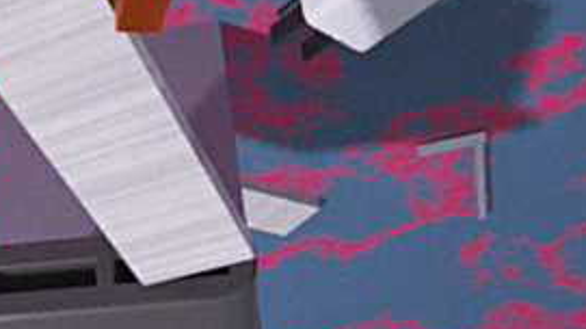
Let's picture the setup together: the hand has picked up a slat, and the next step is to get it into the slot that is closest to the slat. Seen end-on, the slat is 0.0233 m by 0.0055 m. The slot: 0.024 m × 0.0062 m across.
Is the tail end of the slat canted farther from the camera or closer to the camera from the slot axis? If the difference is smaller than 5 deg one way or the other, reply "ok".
Farther
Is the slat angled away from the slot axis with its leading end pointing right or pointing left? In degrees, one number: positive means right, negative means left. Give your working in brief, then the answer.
Leading end at (197, 261)
50 mm back along its center line: (92, 101)
If it were straight, that would be at (181, 110)
The difference has a component of 87.7 px left
At about 6.2 px/mm, that's 87.7 / 6.2 = 14.1 mm
Its tail end leans asin(14.1 / 50) = 16° that way, so its leading end points right
So: 16
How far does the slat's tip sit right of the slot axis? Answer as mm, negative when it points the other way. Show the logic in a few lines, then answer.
Leading end at (197, 261), slot at (170, 265)
Gap along the axis ≈ 5.4 mm
Pushed straight in, it lands at (198, 273)
Its miss has a component of 26.1 px right
Scale that way ≈ 4.85 px/mm
Offset = 26.1 / 4.85 = 5.4 mm
So: 5.4
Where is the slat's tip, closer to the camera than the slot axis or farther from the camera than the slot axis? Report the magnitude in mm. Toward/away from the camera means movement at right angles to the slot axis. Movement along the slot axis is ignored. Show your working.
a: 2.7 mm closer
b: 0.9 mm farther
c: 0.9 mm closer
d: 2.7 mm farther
Leading end at (197, 261), slot at (170, 265)
Gap along the axis ≈ 5.4 mm
Pushed straight in, it lands at (198, 273)
Its miss has a component of 11.3 px closer to the camera
Scale that way ≈ 4.23 px/mm
Offset = 11.3 / 4.23 = 2.7 mm
So: a
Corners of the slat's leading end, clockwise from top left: (143, 264), (251, 235), (254, 257), (144, 285)
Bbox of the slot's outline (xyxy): [113, 247, 230, 283]
